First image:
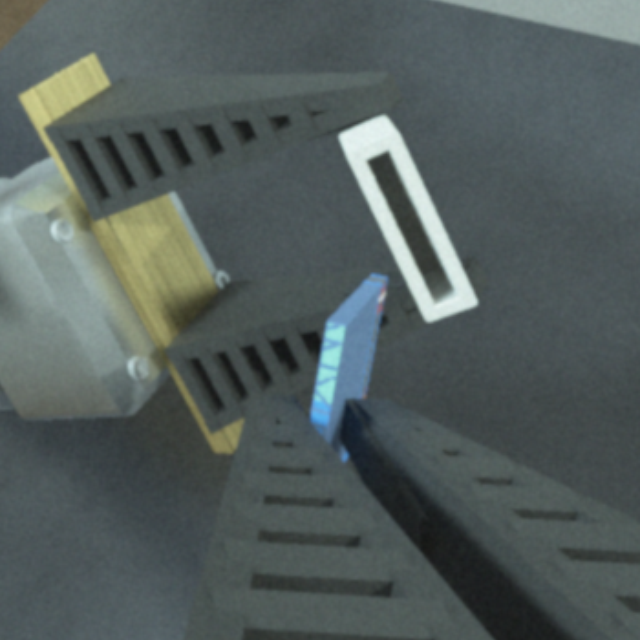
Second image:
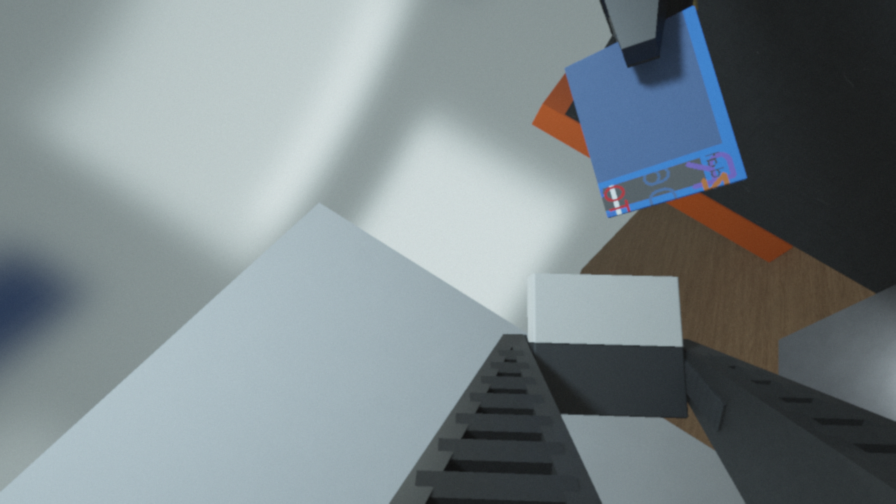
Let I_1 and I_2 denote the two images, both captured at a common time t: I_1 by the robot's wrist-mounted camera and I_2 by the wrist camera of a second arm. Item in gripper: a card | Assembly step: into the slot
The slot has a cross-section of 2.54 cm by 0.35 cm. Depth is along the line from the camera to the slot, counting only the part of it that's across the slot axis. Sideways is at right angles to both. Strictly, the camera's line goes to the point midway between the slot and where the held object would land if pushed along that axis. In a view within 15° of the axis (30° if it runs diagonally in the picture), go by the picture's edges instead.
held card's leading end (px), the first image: (364, 356)
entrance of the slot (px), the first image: (412, 230)
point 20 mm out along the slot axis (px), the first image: (439, 279)
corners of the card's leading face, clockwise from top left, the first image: (372, 273), (387, 276), (357, 437), (342, 432)
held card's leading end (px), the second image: (672, 200)
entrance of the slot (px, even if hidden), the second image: (599, 277)
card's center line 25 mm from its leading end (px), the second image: (635, 74)
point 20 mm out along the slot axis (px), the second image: (596, 187)
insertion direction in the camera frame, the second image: [-0.03, 0.98, -0.19]
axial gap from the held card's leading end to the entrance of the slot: 13 mm
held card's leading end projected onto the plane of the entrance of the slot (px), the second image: (677, 269)
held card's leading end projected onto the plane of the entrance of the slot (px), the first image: (355, 318)

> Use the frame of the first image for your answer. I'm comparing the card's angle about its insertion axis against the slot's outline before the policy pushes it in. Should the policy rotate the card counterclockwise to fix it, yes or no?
Yes.

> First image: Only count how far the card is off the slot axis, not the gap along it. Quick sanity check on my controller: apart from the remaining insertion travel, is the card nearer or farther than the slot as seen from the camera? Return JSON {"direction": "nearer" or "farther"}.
{"direction": "farther"}

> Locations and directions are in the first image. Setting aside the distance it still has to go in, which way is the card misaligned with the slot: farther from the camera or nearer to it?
Farther

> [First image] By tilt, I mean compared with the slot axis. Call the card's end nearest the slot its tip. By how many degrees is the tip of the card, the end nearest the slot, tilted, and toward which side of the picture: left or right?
10° to the right

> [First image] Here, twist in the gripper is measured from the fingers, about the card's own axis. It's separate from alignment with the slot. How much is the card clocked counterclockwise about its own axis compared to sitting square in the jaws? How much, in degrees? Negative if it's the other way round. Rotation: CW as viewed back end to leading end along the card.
-4

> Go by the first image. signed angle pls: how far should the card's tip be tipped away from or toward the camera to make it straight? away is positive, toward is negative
-16°

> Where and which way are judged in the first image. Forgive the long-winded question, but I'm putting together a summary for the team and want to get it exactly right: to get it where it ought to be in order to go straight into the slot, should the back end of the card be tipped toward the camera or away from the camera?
Away

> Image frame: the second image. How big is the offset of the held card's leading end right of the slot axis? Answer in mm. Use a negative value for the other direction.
14

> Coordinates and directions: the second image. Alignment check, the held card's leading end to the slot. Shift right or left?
left
